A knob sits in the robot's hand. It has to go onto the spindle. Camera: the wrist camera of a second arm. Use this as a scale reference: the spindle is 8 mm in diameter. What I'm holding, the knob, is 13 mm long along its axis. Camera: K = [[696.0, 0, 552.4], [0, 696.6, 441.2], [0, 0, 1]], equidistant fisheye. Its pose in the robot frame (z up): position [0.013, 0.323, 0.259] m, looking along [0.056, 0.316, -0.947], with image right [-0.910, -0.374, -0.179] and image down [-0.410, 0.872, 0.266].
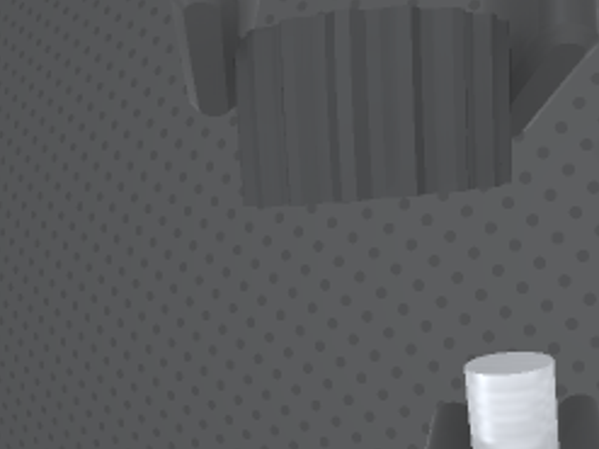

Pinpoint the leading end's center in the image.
(377, 188)
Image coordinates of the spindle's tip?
(508, 362)
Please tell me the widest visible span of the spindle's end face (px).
89
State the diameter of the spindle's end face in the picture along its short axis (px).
22
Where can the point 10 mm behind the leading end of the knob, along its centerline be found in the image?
(372, 69)
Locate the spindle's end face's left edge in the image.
(464, 367)
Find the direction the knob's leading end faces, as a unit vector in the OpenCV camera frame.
[0.01, 0.90, 0.43]
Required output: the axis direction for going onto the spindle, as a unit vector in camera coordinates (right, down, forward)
[0.06, 0.93, 0.36]
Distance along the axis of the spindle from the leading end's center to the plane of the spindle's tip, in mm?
16.4 mm
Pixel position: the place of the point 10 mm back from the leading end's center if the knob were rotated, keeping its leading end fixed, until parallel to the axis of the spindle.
(369, 71)
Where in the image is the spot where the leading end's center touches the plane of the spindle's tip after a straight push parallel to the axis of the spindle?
(398, 380)
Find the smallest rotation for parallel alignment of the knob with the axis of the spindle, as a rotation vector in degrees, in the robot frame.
[3, 2, 3]
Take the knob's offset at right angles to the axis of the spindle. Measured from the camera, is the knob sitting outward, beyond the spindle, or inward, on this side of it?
Inward
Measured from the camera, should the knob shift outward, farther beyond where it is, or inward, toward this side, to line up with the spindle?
Outward
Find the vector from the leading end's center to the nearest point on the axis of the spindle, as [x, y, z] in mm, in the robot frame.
[-7.7, -4.1, -5.1]
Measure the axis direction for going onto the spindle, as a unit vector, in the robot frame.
[-0.41, 0.91, -0.10]
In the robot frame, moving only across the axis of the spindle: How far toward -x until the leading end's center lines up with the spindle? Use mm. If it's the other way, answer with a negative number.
7.7
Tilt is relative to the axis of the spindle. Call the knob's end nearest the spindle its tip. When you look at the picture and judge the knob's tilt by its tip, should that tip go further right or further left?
The tip should go further right.
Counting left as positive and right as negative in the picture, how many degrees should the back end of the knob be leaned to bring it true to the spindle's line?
1.9°
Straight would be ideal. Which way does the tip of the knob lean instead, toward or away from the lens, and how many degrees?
Away from the lens, 4.6°
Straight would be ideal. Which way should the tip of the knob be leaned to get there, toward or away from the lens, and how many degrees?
Toward the lens, 4.6°
